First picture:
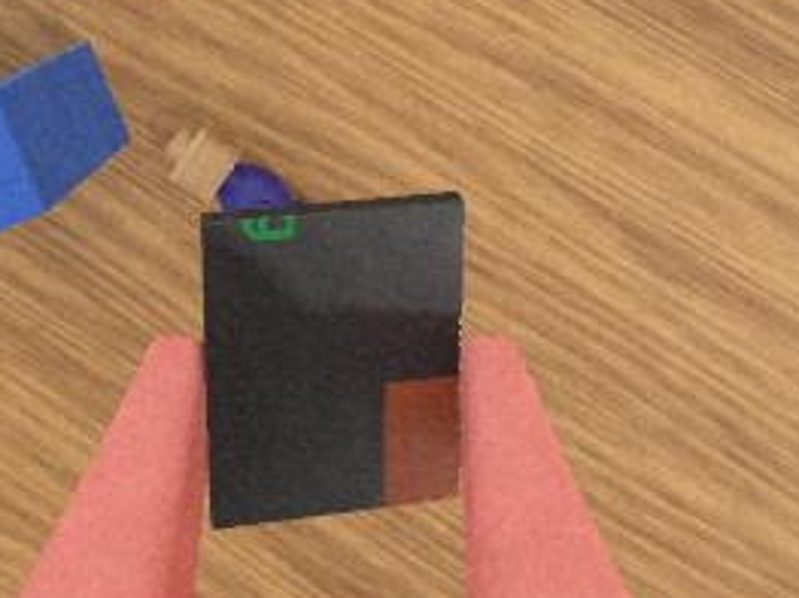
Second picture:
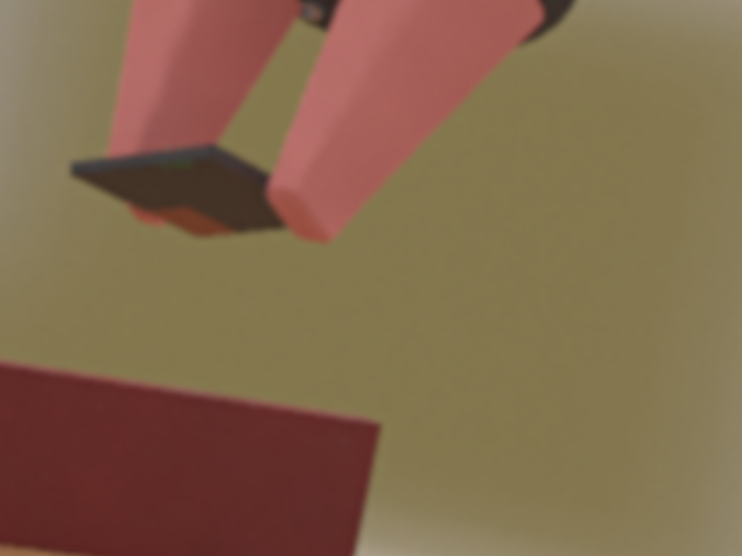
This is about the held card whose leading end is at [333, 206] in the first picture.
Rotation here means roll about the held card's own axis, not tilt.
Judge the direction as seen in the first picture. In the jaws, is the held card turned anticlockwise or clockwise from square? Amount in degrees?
anticlockwise, 10 degrees
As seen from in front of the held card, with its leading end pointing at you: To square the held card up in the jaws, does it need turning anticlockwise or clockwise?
clockwise
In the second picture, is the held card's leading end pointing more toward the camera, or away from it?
toward
